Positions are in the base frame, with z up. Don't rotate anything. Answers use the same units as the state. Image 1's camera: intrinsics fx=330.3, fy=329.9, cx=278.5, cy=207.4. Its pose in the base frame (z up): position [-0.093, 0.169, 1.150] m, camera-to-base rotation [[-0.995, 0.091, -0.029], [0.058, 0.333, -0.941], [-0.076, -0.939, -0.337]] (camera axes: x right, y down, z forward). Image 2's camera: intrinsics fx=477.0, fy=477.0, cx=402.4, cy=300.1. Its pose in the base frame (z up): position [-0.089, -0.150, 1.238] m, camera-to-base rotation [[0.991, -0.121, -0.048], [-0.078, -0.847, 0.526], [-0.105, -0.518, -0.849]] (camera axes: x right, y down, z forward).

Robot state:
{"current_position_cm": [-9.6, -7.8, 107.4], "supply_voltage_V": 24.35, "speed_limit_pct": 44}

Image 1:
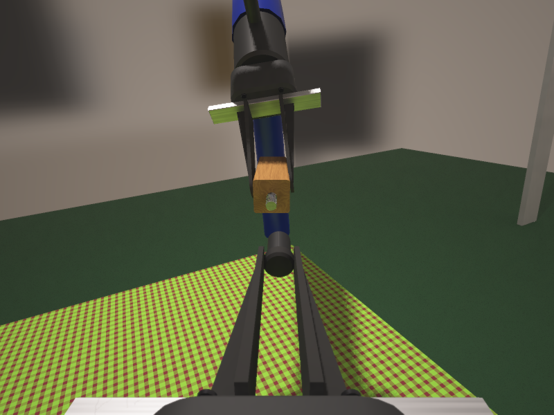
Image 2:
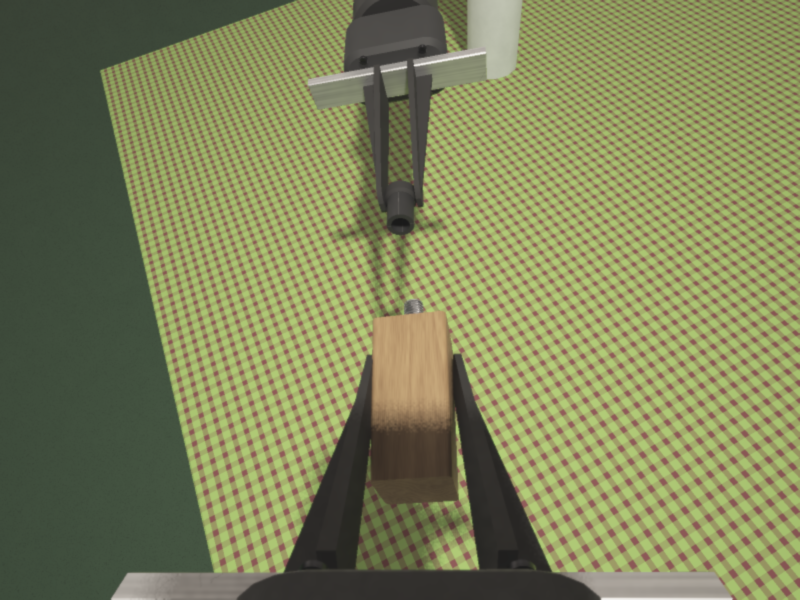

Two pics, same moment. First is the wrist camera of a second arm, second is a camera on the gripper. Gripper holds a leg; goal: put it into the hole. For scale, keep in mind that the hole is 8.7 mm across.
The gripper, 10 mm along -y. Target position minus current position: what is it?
[0.0, -1.0, 0.0]
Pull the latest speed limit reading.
44%
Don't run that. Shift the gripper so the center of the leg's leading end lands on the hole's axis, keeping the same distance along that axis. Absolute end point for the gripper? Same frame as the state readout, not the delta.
[-10.2, -7.8, 107.5]
